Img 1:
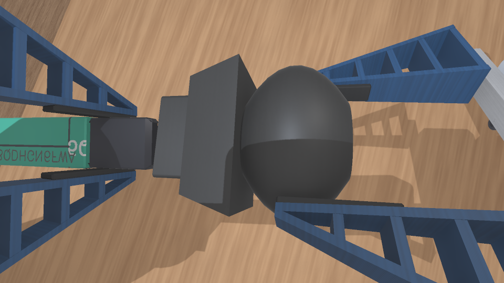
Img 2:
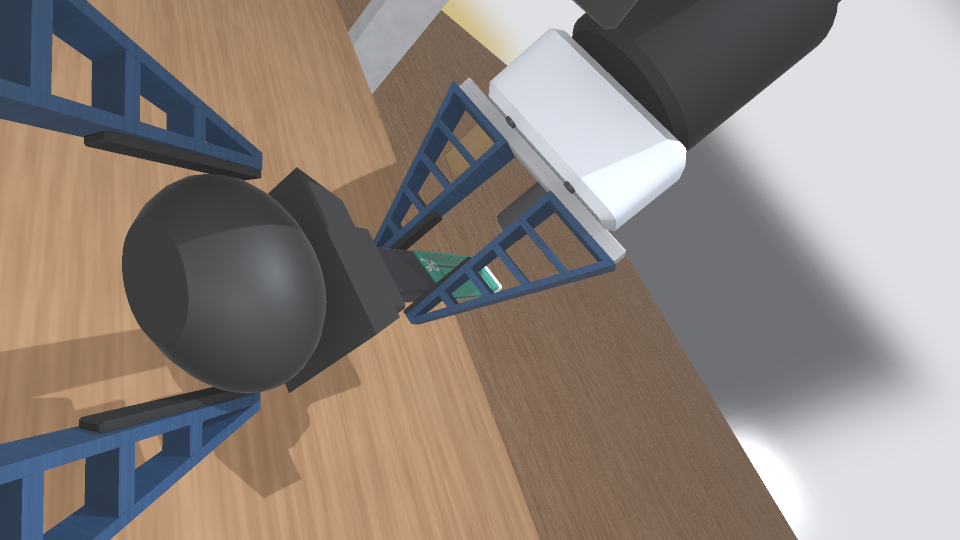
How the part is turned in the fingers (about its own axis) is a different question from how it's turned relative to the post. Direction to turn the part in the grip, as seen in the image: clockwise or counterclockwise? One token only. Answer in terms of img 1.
clockwise

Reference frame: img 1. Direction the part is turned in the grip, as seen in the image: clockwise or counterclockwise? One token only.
counterclockwise

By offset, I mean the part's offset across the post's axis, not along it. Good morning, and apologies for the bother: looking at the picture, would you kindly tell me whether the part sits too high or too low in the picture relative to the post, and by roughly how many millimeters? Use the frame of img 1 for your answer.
Too high, by 1.9 mm

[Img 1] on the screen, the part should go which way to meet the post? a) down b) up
a

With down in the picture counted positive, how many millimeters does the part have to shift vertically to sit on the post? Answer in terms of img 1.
1.9 mm

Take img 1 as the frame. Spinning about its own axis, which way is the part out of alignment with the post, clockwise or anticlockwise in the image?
It's out clockwise.
